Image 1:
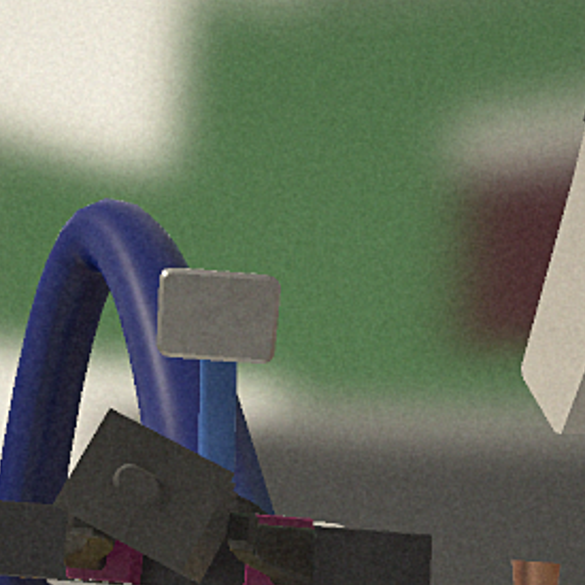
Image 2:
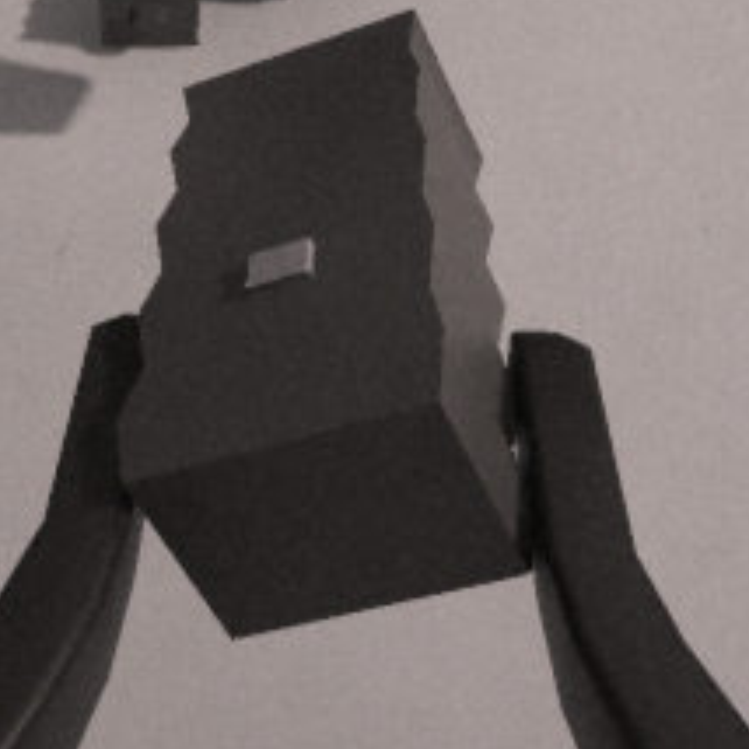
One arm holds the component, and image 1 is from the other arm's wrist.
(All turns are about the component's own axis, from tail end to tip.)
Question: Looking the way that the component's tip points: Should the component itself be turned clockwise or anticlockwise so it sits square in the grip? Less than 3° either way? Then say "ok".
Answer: Clockwise
